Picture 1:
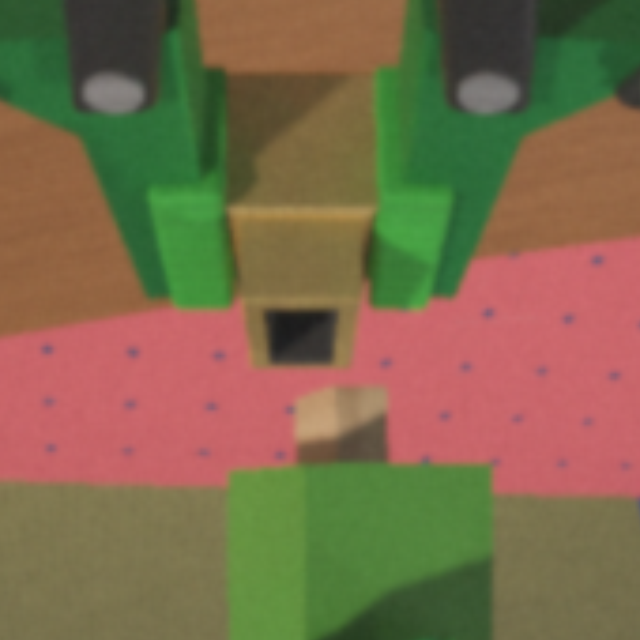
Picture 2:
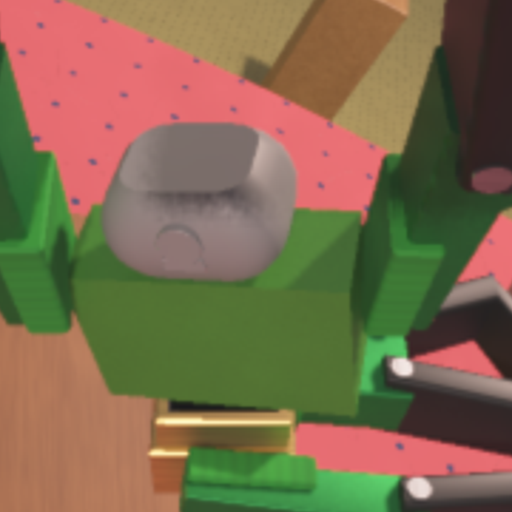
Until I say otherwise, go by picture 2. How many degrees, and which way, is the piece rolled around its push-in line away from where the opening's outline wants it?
12° clockwise.

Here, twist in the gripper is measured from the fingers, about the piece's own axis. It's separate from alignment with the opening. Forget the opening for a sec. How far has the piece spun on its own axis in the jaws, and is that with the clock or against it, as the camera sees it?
12 degrees with the clock

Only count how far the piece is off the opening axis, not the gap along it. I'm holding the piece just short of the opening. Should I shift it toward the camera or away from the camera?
I should shift it away from the camera.

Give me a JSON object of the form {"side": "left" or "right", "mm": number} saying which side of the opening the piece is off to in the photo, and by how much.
{"side": "right", "mm": 3.7}

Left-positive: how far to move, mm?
3.7 mm

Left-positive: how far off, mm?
-3.7 mm

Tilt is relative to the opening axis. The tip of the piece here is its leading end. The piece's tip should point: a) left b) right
a

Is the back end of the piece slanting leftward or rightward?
It slants leftward.
